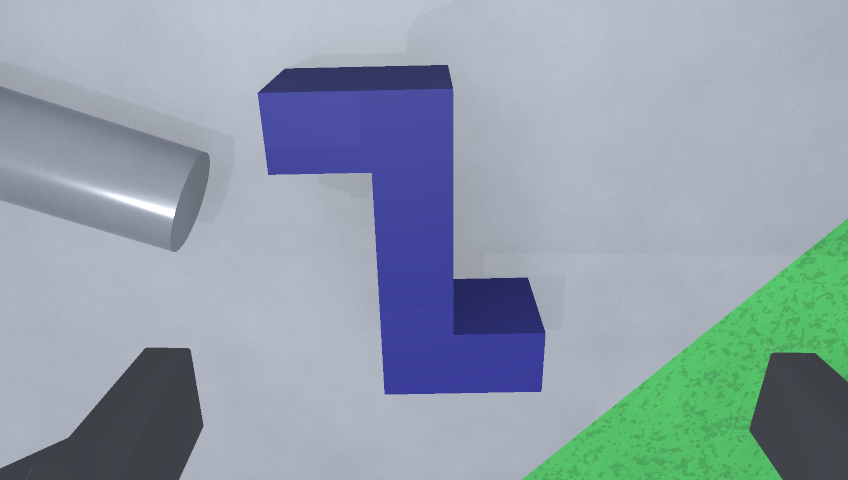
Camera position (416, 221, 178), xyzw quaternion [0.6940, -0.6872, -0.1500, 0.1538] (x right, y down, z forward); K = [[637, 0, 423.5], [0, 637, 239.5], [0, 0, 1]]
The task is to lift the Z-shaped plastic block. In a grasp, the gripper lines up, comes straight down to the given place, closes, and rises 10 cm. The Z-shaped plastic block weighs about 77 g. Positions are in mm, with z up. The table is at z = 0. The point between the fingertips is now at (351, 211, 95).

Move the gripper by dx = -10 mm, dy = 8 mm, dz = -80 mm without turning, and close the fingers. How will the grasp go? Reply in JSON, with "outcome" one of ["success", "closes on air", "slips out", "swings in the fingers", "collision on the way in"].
{"outcome": "success"}

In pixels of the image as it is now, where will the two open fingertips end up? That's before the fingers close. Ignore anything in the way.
(263, 239) and (586, 241)
